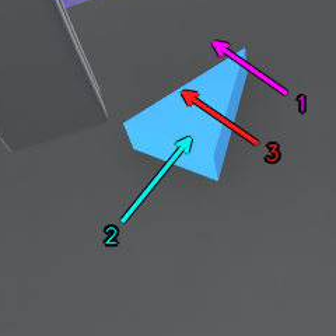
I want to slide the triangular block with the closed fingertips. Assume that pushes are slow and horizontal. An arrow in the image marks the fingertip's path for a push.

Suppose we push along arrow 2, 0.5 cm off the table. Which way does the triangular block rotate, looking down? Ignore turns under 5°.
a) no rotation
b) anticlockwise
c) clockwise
a
